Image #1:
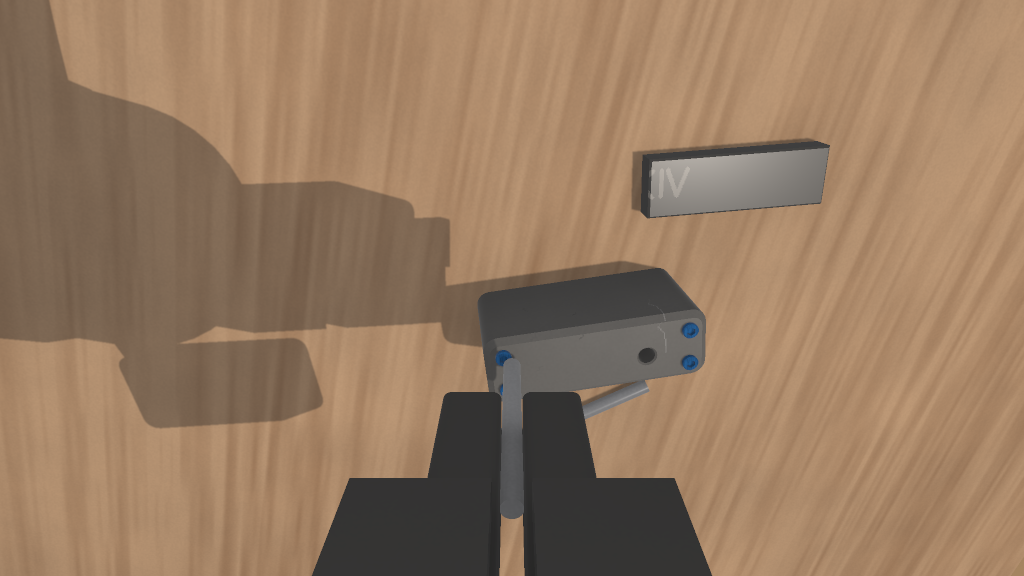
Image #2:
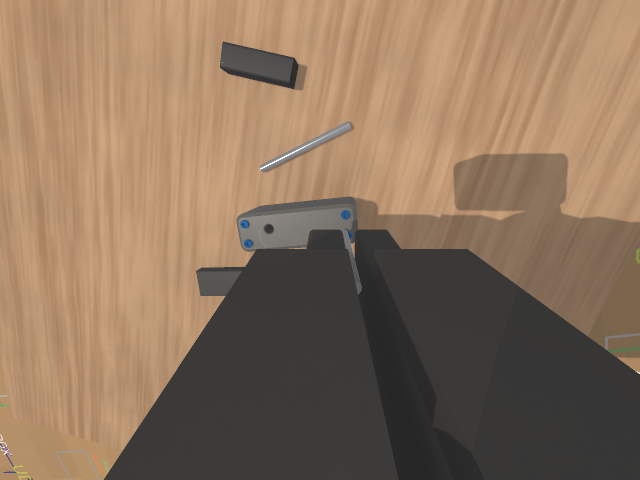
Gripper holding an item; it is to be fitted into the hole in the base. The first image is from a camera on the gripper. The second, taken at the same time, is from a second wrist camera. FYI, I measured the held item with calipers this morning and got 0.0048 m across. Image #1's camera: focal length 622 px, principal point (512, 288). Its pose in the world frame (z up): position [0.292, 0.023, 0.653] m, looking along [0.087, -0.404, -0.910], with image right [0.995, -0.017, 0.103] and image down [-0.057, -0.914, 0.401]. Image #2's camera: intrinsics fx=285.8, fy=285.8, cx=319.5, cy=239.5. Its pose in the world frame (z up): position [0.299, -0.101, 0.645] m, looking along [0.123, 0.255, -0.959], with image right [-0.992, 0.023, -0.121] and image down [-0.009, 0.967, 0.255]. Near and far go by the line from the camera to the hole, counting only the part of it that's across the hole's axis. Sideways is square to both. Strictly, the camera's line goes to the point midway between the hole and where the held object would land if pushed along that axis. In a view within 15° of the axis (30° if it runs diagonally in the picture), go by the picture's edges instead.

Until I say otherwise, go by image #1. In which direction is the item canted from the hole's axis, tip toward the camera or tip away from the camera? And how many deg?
5° away

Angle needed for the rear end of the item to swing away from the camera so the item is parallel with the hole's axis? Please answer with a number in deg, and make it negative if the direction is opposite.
5

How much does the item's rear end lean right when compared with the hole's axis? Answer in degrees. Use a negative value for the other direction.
-4

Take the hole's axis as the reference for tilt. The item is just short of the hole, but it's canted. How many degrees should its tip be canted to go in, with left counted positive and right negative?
+4°

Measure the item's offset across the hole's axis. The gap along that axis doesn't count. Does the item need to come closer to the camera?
No.

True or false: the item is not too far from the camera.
True
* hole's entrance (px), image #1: (647, 356)
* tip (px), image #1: (511, 365)
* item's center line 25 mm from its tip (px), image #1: (511, 413)
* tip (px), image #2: (343, 233)
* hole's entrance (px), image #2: (268, 229)
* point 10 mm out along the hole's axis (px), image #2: (263, 233)
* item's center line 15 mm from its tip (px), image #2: (345, 243)
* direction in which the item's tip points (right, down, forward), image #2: [0.02, -0.31, 0.95]
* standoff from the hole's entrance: 2.8 mm
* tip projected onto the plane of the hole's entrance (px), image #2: (343, 232)
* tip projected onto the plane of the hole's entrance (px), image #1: (510, 360)
